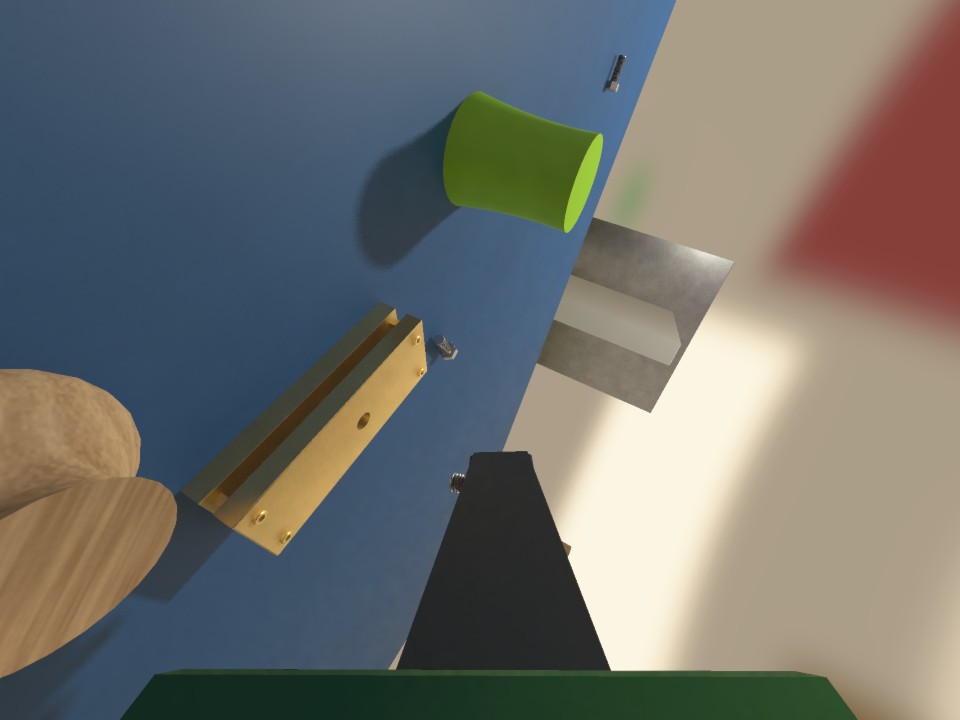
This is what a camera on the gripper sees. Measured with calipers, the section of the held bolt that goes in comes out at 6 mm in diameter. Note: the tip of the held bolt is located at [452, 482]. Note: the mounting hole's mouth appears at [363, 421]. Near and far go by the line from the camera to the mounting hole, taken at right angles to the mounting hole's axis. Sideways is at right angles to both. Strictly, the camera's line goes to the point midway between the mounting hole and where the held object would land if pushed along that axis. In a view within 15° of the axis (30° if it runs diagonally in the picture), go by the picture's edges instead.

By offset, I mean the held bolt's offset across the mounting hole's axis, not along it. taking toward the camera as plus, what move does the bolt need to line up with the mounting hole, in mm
-3 mm
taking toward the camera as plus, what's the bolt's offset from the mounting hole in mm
+3 mm
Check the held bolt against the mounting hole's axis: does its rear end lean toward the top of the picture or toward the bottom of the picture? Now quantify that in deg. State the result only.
16.6° up
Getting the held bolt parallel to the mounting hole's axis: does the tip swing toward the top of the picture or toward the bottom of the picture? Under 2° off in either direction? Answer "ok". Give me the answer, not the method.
up
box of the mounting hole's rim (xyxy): [357, 412, 370, 429]
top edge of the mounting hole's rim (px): [369, 412]
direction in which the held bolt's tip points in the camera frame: [-0.96, -0.11, 0.26]
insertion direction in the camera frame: [-0.88, -0.40, 0.27]
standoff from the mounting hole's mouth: 39 mm
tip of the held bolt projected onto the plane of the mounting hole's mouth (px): [354, 426]
